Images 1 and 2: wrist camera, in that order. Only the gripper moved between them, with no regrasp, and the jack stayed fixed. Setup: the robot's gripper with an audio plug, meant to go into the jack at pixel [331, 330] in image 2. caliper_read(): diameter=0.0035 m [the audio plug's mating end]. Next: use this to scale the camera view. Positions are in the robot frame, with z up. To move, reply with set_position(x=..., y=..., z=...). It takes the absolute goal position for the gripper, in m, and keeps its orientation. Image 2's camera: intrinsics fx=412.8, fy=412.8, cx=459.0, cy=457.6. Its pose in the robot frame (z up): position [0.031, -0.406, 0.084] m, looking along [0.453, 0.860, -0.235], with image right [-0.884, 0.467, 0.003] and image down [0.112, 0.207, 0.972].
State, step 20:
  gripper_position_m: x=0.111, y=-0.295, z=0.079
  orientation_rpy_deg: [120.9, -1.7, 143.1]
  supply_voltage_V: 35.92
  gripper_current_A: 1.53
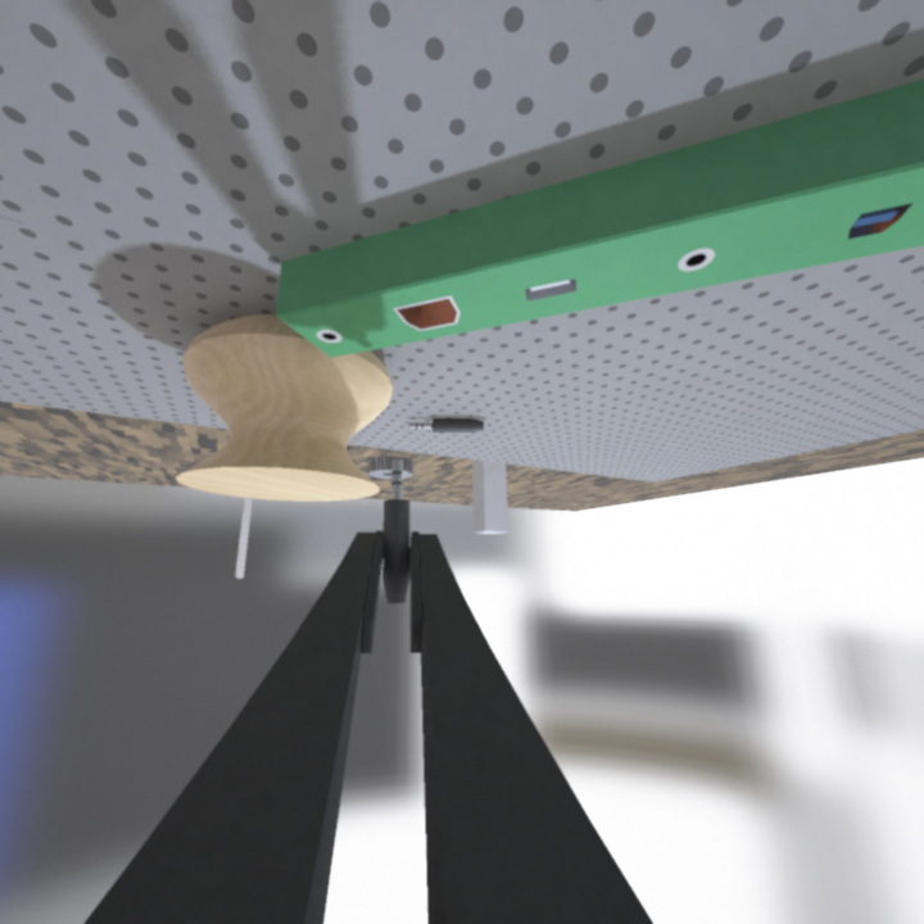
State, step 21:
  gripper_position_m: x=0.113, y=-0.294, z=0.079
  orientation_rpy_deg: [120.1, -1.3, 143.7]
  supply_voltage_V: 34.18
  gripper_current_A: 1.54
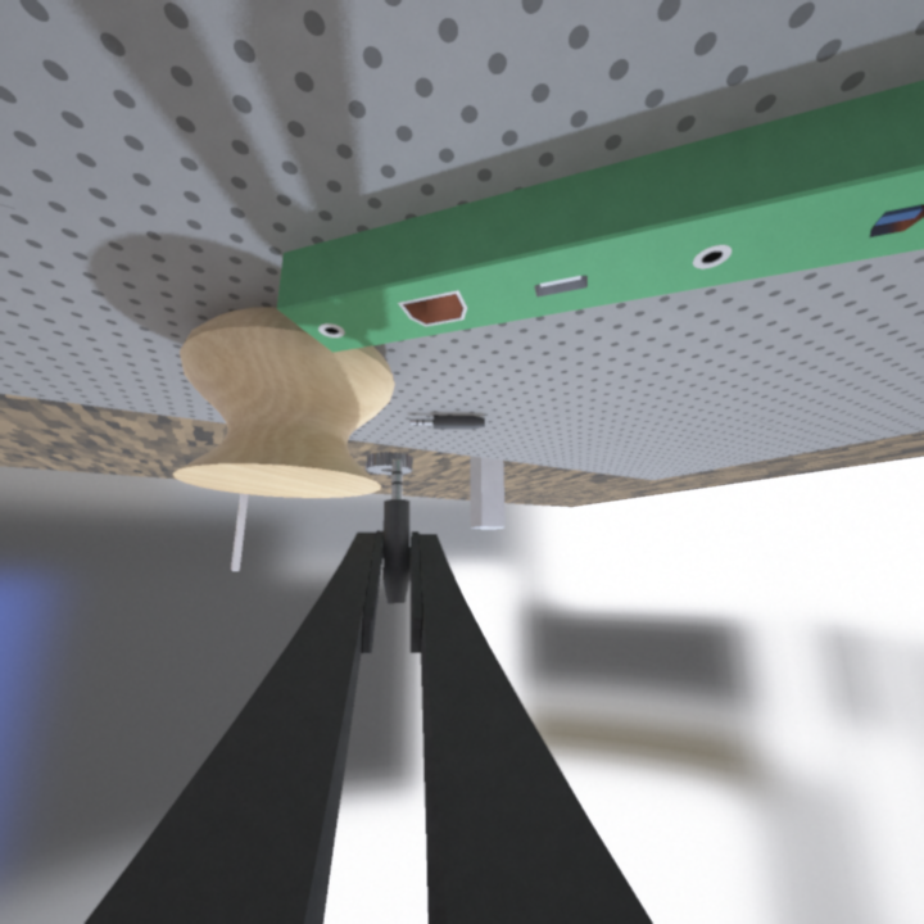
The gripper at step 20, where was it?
x=0.111, y=-0.295, z=0.079

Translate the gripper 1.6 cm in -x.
set_position(x=0.097, y=-0.294, z=0.079)

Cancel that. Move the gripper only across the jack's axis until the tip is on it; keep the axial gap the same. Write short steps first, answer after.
Now at x=0.113, y=-0.294, z=0.079
Move by x=0.003, y=-0.030, z=0.000
x: 0.113 + 0.003 = 0.116
y: -0.294 - 0.030 = -0.324
z: 0.079 + 0.000 = 0.079
So: set_position(x=0.116, y=-0.324, z=0.079)
